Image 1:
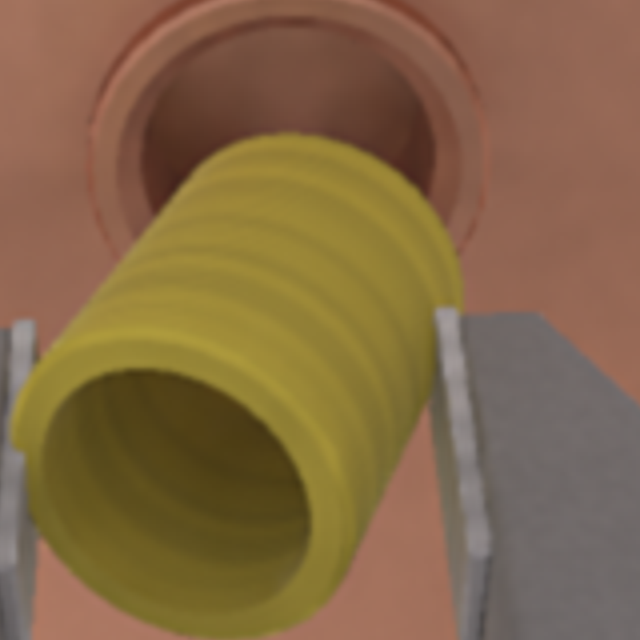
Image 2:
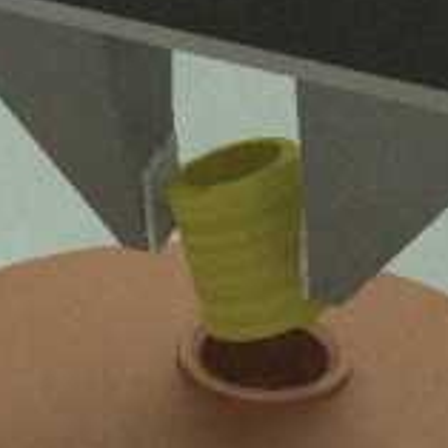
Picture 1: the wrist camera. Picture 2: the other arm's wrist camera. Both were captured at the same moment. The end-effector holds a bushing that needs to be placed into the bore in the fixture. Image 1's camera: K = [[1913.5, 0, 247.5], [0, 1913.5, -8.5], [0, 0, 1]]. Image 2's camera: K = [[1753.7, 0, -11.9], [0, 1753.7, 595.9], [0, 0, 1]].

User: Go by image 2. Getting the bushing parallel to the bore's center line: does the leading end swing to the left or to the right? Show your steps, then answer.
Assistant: Leading end at (269, 309)
20 mm back along its center line: (233, 176)
If it were straight, that would be at (283, 180)
The difference has a component of 50.1 px to the left
At about 7.54 px/mm, that's 50.1 / 7.54 = 6.6 mm
Its rear end leans asin(6.6 / 20) = 19° that way, so its leading end points to the right
Answer: left

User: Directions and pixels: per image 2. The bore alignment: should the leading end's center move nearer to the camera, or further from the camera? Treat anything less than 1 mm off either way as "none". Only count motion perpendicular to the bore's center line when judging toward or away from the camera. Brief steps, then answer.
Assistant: Image 2: leading end at (269, 309), bore at (265, 346)
Image 1: leading end at (311, 276), bore at (289, 173)
Let g be the gap along the axis, d the offset away from image 2's camera, and s the offset to the right in image 2
s ≈ 0.1 mm
In image 2 it looks 5.2 mm out along the axis: 0.83 g + 0.55 d = 5.2
In image 1 it looks 6.1 mm out along the axis: 0.48 g - 0.84 d - 0.25 s = 6.1
Solving: g = 8.0 mm, d = -2.7 mm
Answer: further

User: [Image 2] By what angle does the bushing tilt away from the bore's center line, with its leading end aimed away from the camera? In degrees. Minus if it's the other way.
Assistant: -8
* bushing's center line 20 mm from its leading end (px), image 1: (187, 472)
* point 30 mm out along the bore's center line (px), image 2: (285, 158)
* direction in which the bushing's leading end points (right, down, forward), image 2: [0.32, 0.82, 0.48]
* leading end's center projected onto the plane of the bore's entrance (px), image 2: (264, 357)
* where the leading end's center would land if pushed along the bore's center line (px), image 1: (305, 208)
